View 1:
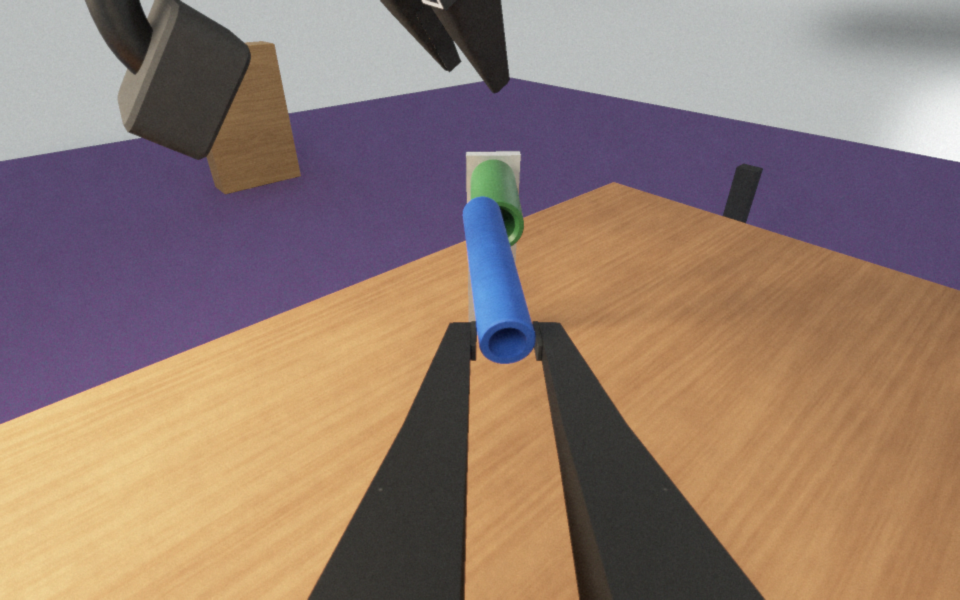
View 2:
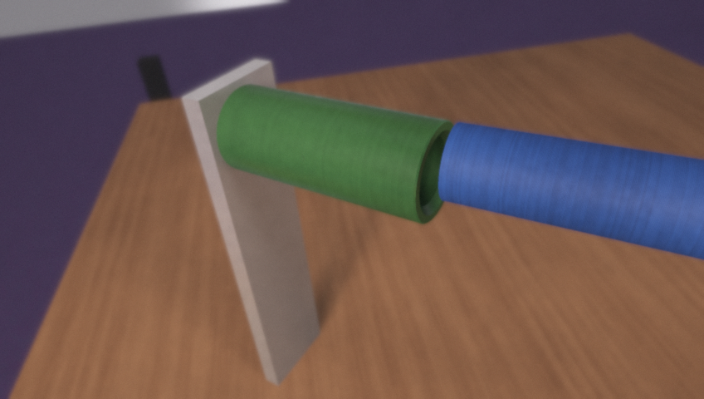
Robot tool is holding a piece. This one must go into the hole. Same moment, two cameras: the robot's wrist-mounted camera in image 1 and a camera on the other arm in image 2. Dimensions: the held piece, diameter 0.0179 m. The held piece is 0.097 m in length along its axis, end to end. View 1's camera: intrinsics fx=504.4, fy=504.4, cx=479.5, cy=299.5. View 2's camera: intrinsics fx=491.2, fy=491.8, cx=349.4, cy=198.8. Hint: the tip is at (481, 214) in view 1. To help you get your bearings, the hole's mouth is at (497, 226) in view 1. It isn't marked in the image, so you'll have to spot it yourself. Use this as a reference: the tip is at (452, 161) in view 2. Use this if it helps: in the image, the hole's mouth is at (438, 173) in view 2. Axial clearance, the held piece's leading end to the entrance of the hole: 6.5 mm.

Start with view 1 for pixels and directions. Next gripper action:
Swing the piece's rear end 4° to the left, pivoting on its tip. Shift the piece 7 mm to the right and 10 mm away from the viewer. Then guide it straight in.
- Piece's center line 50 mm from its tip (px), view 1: (492, 267)
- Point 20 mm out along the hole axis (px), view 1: (498, 245)
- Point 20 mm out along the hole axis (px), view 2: (518, 192)
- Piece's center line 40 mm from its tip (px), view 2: (657, 200)
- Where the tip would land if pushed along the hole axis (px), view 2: (425, 155)
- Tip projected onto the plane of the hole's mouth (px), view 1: (481, 209)

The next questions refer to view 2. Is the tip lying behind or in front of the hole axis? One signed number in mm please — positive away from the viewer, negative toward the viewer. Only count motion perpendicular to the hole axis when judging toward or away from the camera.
-12

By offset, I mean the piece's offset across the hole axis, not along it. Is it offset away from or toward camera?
Toward

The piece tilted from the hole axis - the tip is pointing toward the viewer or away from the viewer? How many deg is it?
Toward, 4°
